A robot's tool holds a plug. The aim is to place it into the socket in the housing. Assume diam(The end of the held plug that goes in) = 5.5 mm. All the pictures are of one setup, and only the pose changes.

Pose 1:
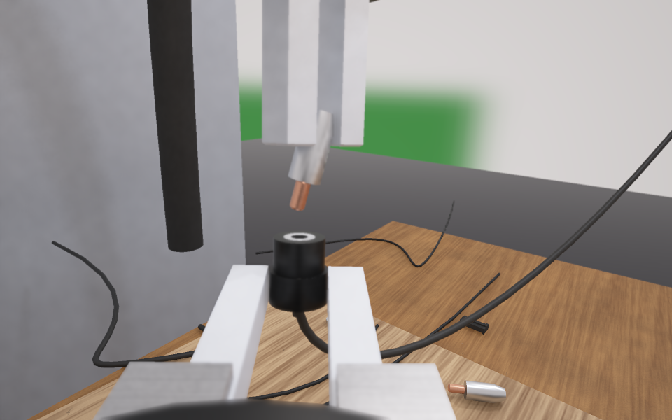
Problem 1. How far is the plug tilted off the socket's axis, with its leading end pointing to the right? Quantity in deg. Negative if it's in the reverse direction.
-14

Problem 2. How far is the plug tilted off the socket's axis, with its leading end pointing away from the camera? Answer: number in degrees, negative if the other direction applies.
2

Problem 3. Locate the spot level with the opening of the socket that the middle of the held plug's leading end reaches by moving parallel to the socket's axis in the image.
(296, 234)

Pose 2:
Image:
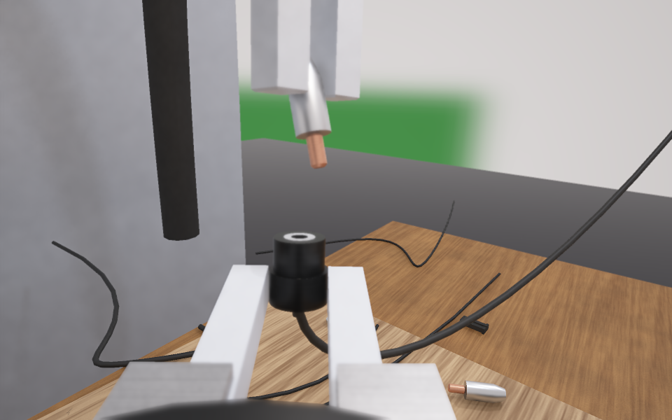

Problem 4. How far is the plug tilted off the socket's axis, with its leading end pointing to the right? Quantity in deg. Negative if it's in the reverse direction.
11

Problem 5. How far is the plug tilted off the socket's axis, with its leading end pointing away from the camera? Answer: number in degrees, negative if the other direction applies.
-12

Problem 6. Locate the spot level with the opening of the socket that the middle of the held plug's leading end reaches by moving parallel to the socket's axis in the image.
(317, 242)

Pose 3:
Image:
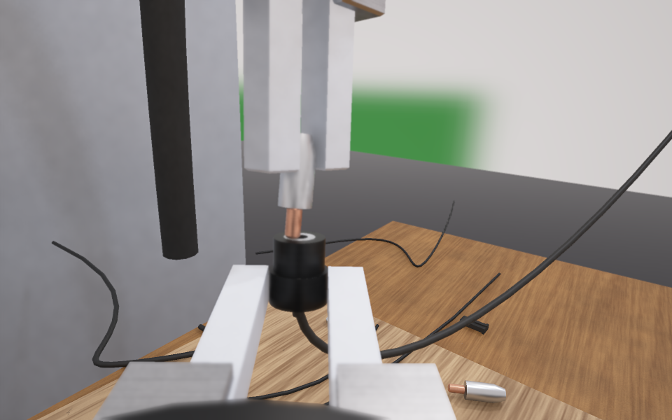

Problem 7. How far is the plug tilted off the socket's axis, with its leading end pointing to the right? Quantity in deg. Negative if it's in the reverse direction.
-4

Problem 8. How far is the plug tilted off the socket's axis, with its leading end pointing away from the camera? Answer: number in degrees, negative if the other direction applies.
-4

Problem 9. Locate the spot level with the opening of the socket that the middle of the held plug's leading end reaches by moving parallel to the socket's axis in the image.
(292, 238)

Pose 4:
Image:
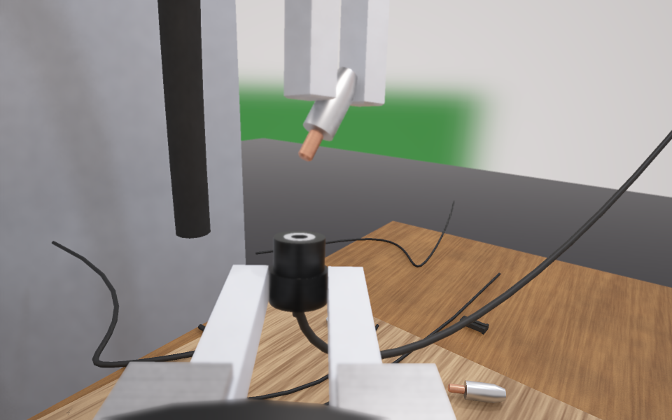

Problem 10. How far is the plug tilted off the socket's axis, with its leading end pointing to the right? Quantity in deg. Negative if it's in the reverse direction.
-26

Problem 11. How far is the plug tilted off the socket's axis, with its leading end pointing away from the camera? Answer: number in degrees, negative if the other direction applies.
-18

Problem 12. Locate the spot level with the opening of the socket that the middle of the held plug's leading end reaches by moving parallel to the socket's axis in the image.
(302, 234)

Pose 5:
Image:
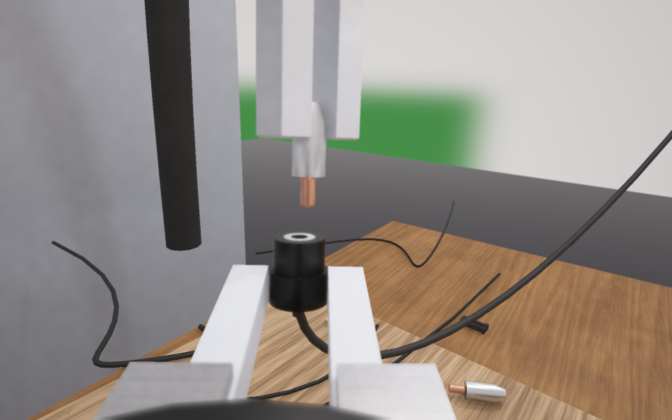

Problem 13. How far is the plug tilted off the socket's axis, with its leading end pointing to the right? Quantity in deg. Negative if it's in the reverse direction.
0

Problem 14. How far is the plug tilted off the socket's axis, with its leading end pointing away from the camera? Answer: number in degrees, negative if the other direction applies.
0

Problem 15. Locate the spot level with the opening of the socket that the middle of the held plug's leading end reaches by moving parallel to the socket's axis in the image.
(307, 235)

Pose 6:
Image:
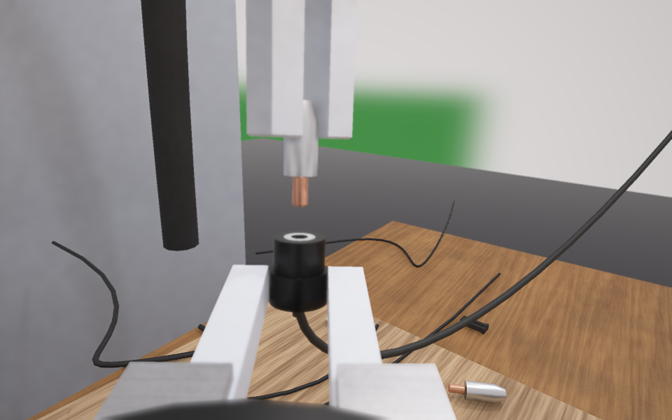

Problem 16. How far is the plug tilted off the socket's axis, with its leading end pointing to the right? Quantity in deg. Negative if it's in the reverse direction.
0

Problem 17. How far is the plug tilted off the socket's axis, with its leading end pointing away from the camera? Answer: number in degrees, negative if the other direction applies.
0

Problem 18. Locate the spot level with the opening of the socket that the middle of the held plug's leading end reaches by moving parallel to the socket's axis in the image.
(299, 236)

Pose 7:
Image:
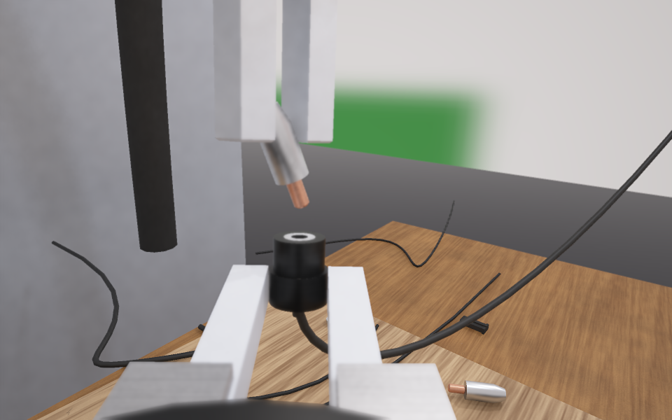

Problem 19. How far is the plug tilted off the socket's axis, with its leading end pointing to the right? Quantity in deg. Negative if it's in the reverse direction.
20

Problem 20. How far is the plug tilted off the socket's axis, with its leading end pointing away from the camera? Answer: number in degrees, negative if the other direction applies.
13

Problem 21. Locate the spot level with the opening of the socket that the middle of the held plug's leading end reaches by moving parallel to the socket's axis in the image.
(301, 237)

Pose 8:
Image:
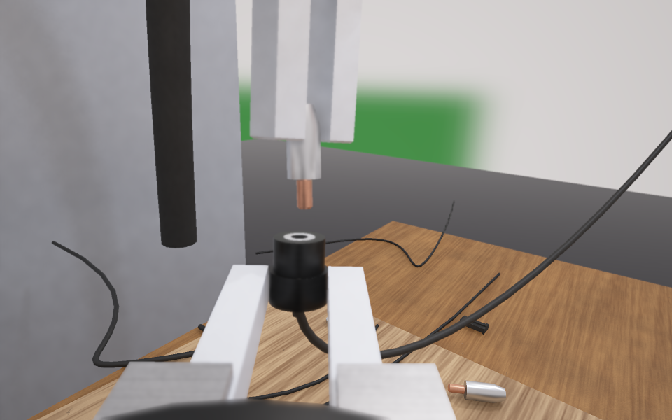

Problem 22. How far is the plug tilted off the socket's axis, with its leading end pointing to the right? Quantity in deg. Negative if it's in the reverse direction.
2

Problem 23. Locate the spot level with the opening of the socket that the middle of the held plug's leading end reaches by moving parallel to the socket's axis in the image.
(304, 235)
